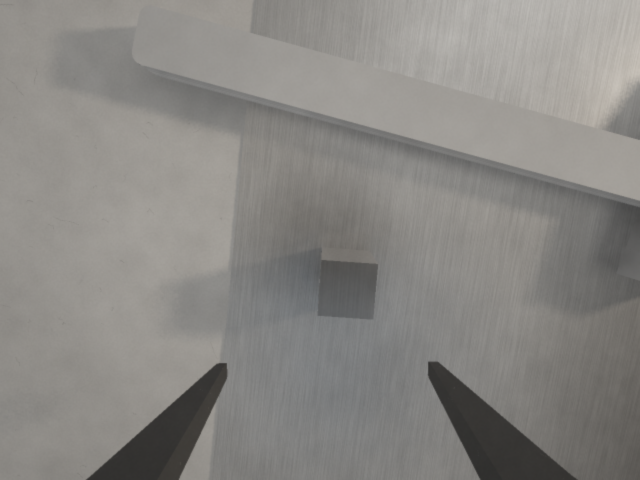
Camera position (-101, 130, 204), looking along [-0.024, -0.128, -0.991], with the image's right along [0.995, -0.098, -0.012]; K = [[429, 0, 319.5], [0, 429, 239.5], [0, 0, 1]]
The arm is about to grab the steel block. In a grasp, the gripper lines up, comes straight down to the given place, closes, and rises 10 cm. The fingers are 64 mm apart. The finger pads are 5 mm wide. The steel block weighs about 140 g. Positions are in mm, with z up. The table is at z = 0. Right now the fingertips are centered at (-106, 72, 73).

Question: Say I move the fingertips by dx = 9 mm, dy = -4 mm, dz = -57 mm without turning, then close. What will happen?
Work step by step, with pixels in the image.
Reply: Open fingertips: (277, 321) and (419, 320)
Their height above the table: 16 mm
Way in: clear.
Between the pads: nothing. They close 4 mm to the side of it.
Answer: The fingers miss it, and close on air.

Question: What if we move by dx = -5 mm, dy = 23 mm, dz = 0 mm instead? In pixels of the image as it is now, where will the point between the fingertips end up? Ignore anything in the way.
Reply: (305, 299)

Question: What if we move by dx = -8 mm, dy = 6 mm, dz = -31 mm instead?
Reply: (305, 322)
